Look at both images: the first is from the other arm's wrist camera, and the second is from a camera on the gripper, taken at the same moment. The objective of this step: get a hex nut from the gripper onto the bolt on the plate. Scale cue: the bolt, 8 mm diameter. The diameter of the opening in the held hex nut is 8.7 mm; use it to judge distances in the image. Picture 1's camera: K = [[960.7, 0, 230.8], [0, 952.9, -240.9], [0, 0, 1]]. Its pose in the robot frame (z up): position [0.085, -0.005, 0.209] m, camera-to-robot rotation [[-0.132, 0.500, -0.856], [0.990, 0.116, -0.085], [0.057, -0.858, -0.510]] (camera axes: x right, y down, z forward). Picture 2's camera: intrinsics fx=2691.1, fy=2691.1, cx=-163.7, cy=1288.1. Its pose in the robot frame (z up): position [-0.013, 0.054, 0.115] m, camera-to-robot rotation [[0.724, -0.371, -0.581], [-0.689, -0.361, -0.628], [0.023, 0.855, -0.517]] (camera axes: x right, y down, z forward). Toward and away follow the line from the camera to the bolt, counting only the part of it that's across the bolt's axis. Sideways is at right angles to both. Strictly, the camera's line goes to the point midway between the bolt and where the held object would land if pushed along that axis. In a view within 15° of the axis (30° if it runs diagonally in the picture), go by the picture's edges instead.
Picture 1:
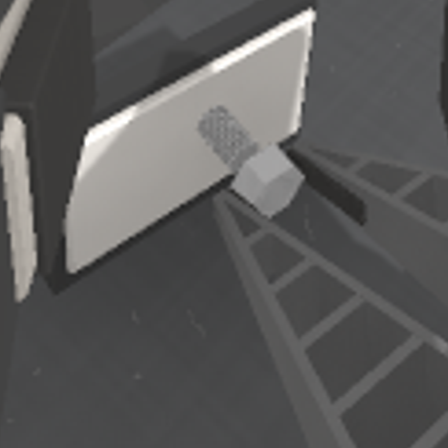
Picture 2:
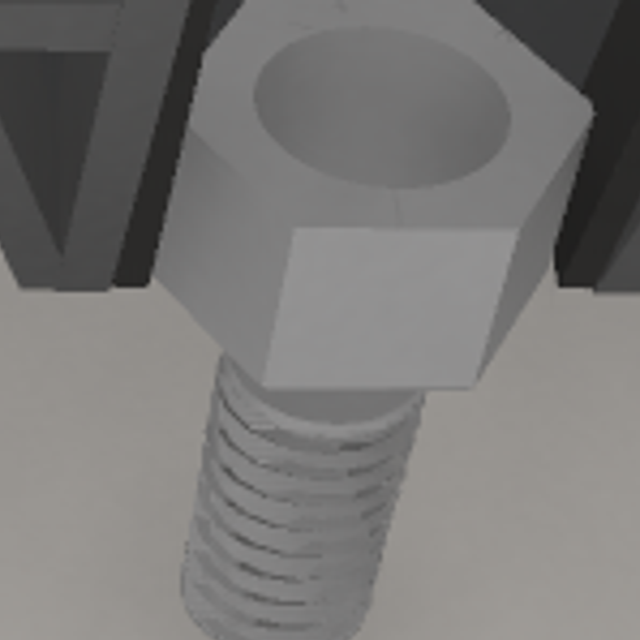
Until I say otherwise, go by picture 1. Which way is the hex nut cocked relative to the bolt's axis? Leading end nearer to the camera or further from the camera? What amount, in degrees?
0°
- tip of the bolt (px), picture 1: (245, 158)
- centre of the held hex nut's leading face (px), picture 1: (256, 170)
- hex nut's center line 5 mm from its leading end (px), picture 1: (271, 188)
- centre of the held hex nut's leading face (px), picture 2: (343, 273)
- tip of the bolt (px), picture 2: (326, 357)
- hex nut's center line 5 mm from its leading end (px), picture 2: (371, 152)
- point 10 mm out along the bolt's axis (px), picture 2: (378, 118)
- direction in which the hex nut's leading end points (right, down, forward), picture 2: [-0.03, 0.52, 0.86]
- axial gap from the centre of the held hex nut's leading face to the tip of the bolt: 3.7 mm
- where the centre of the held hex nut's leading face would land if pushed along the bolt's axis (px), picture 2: (325, 357)
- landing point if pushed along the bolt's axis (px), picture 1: (245, 158)
